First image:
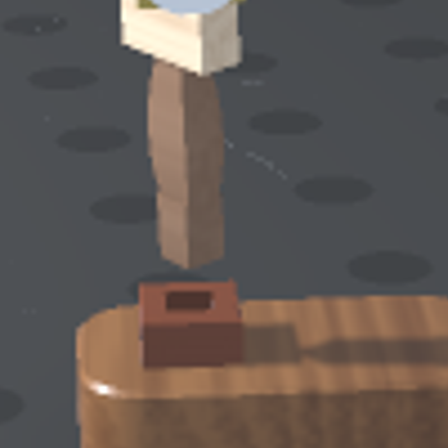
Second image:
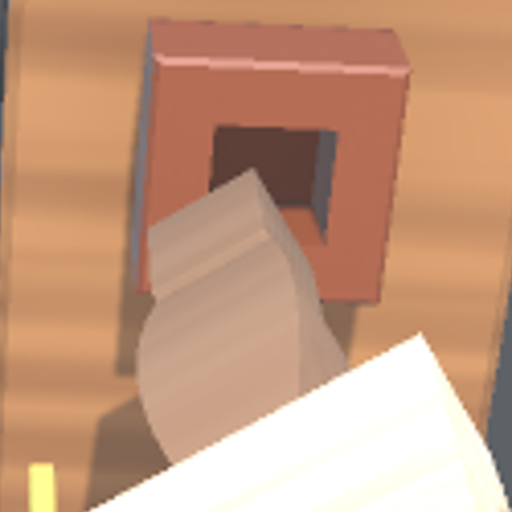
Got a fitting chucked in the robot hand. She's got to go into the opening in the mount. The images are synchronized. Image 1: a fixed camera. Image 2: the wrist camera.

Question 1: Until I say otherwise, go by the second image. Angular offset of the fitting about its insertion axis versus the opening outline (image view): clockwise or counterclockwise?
counterclockwise

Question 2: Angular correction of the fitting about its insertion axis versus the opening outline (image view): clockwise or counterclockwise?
clockwise

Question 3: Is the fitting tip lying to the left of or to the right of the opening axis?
left

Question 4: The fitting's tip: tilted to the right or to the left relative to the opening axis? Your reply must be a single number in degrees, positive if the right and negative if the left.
+0.8

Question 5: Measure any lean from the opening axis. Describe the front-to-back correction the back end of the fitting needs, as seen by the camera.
Leaning away from the camera

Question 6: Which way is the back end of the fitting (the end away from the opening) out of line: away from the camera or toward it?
Toward it
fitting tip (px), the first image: [193, 257]
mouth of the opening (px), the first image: [189, 301]
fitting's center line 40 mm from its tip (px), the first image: [179, 24]
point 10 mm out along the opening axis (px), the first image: [188, 244]
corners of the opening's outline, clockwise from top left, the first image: [164, 292], [212, 290], [215, 309], [166, 311]
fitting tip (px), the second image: [229, 245]
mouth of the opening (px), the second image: [270, 186]
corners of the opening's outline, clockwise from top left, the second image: [214, 124], [338, 130], [324, 246], [204, 241]
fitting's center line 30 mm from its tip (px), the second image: [259, 451]
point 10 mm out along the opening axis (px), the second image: [284, 245]
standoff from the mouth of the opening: 9.1 mm
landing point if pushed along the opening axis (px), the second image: [219, 192]
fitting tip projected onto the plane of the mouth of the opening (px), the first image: [194, 309]

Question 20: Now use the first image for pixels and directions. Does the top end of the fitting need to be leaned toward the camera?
No
